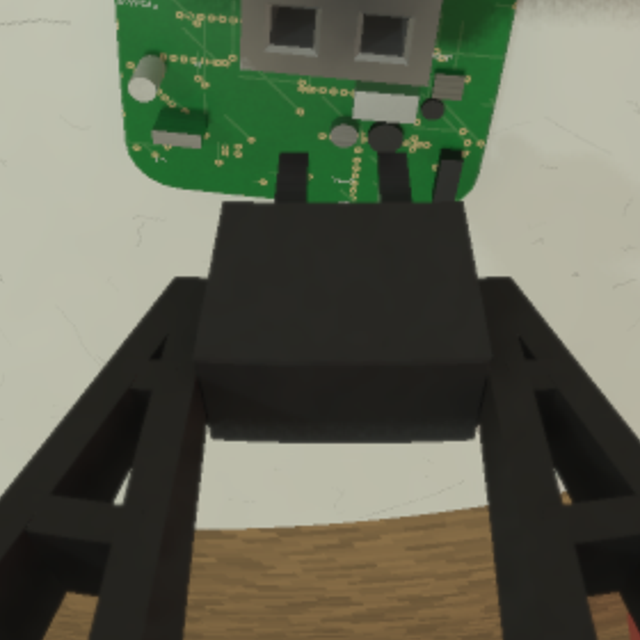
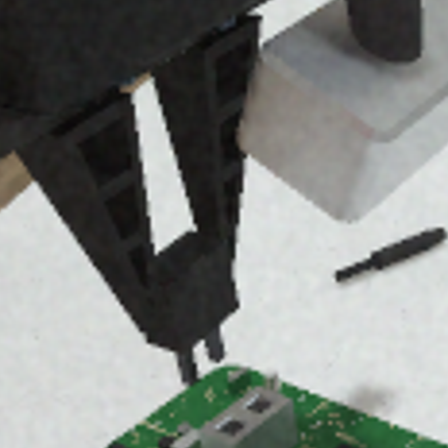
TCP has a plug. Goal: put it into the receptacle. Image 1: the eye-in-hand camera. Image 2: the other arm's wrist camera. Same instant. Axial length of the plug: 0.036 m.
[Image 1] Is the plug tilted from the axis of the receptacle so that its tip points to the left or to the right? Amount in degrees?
Left, 2°

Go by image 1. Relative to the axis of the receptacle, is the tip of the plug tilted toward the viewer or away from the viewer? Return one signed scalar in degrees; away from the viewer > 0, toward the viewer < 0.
1

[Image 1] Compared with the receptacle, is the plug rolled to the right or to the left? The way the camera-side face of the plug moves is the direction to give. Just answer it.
Left

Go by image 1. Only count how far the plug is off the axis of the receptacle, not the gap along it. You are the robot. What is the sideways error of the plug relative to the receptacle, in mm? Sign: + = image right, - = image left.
+1.8 mm

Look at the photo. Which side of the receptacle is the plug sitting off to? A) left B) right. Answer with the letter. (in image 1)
B

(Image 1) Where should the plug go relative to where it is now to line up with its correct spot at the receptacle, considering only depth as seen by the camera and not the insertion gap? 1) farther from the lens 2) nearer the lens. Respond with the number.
2

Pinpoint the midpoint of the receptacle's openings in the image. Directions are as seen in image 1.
(338, 34)

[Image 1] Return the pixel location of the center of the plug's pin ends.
(343, 164)

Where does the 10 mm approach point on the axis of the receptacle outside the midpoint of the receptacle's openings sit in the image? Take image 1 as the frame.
(334, 74)

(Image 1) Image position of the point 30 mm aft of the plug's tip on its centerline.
(342, 354)

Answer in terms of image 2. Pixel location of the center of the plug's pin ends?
(204, 369)

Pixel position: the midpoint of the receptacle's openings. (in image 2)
(245, 414)

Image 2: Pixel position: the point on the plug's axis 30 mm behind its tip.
(182, 277)

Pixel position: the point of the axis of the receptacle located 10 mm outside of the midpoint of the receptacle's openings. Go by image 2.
(240, 385)

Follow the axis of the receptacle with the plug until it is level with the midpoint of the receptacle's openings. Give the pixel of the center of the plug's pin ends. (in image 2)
(212, 406)

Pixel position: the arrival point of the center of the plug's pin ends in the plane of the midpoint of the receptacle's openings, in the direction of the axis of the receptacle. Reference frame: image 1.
(346, 106)
